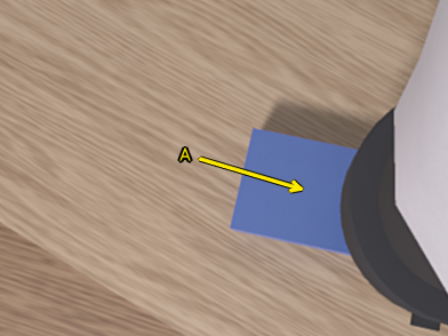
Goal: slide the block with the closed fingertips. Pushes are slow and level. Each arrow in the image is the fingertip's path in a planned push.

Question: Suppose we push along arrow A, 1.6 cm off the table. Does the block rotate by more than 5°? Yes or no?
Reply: No
